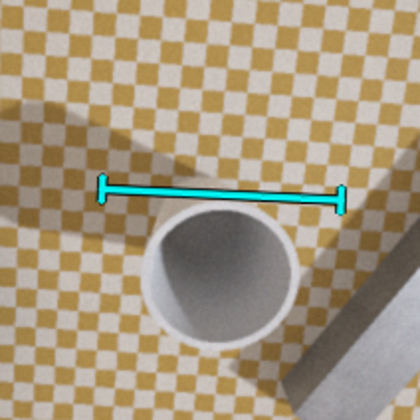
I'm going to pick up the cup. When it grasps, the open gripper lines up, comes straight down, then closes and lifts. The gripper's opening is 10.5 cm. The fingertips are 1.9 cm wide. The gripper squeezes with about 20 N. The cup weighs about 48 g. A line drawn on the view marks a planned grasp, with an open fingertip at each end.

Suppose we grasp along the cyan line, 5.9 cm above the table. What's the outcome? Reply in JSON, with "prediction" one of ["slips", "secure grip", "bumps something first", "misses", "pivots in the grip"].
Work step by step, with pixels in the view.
Open fingertips: (102, 189) and (341, 200)
Way in: clear.
The fingers overlap it by 2.3 cm from their tips.
They meet a corner or a slope.
That's too steep for friction to hold.
Answer: {"prediction": "slips"}
